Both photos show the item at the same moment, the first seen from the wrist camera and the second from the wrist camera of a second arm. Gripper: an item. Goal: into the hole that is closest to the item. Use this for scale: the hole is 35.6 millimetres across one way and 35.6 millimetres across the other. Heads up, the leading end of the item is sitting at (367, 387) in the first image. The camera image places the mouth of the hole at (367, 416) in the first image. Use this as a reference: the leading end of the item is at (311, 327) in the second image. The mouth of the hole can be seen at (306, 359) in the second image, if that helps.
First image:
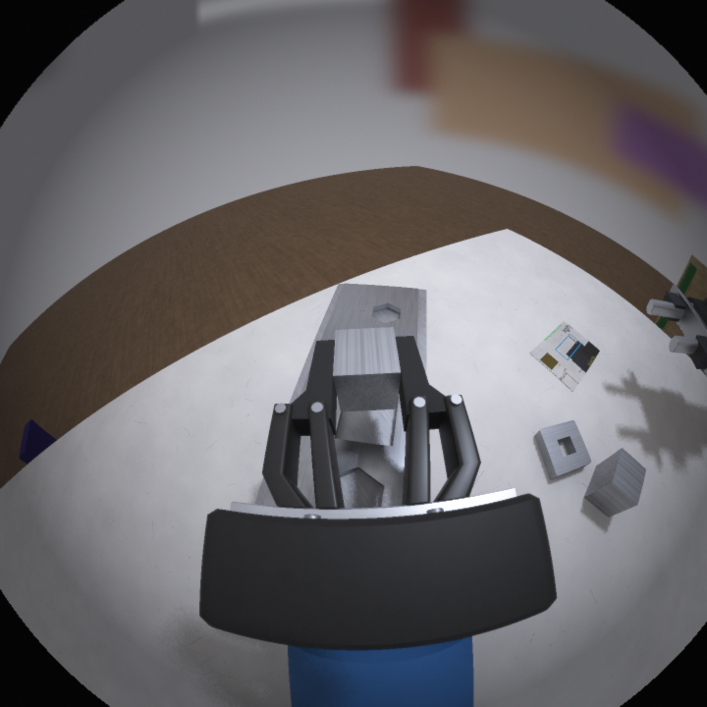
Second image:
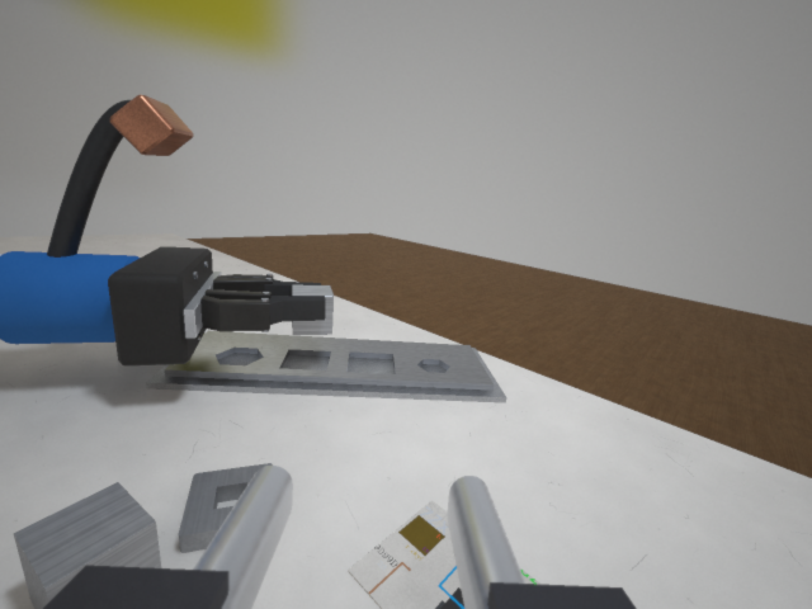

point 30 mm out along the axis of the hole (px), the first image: (366, 389)
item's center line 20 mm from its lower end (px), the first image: (366, 364)
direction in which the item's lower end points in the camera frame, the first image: [0.04, 0.66, 0.75]
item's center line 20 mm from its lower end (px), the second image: (312, 303)
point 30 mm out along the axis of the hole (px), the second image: (307, 324)
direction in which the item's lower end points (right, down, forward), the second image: [-0.09, 0.95, 0.29]
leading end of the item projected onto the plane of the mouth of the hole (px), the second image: (310, 359)
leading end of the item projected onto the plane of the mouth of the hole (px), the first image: (368, 412)
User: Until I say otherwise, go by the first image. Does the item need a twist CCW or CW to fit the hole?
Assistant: It needs an 11° twist CW.
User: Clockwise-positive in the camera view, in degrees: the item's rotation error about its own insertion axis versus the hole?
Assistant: -11°
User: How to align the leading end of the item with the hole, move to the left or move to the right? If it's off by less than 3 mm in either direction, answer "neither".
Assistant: neither
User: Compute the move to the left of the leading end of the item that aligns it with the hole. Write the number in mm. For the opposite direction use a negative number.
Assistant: 0.7
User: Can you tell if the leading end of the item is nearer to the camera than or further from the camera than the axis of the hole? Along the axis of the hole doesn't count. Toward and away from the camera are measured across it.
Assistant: further
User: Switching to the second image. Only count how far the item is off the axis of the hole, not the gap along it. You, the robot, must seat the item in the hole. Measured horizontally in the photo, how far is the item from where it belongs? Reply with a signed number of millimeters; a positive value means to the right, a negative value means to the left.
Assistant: +3.1 mm
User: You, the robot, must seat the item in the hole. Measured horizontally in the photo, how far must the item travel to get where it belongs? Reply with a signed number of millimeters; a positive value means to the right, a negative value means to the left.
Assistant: -3.1 mm
